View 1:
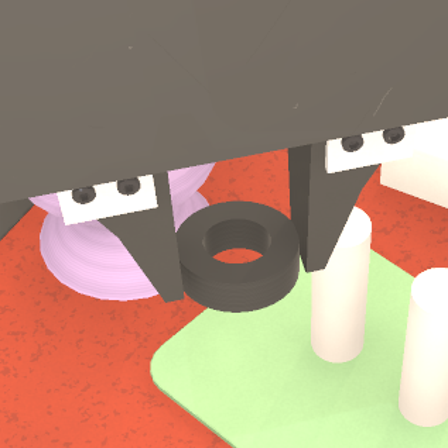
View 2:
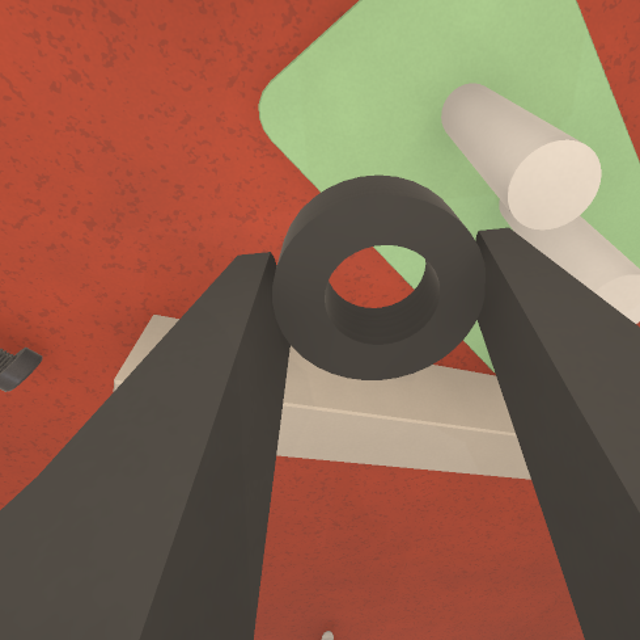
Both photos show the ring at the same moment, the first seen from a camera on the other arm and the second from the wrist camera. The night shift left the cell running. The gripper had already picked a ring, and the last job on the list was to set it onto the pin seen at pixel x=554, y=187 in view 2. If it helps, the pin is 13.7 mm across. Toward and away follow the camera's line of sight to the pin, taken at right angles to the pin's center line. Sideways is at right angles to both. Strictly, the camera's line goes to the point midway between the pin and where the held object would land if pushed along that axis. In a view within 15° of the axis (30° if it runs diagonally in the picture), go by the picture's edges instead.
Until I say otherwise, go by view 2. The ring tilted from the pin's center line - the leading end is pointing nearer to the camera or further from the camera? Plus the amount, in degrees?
5° further

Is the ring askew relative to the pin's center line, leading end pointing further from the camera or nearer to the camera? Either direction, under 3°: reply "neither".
further

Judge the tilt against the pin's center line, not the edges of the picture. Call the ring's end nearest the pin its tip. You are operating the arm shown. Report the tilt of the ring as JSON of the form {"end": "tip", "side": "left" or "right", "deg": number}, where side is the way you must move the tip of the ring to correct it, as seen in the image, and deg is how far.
{"end": "tip", "side": "right", "deg": 5}

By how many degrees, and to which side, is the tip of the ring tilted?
5° to the left
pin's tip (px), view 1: (342, 225)
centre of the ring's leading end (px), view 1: (238, 270)
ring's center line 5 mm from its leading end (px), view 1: (237, 253)
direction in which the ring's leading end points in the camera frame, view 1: [-0.03, 0.71, 0.71]
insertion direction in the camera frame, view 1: [-0.03, 0.62, 0.78]
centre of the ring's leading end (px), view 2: (376, 265)
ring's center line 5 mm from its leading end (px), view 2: (380, 282)
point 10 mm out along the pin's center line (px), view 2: (591, 220)
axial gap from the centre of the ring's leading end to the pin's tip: 0.0017 m
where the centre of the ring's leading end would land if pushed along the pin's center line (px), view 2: (375, 259)
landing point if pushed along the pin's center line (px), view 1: (238, 275)

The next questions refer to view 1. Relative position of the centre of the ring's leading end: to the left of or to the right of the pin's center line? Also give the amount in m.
0.0235 m left

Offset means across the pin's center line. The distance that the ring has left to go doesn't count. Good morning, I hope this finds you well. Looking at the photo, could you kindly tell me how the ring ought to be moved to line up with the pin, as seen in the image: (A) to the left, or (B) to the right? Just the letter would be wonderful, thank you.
B
